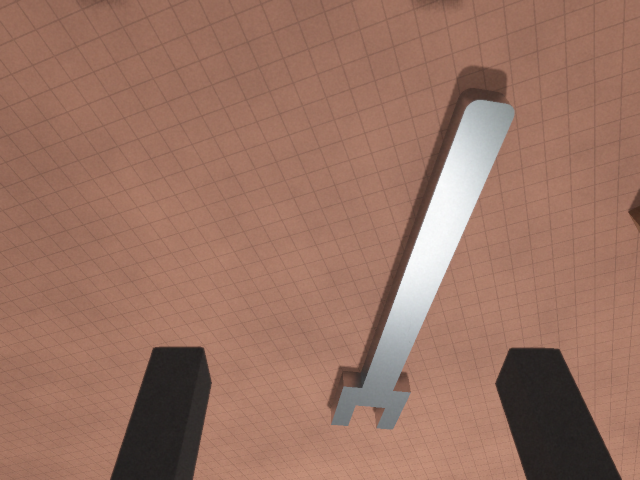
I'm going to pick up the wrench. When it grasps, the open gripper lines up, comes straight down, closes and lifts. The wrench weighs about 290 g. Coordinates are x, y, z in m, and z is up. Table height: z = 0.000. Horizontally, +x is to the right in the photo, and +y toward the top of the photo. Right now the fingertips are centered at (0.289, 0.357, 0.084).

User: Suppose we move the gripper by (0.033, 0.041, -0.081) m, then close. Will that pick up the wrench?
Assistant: No
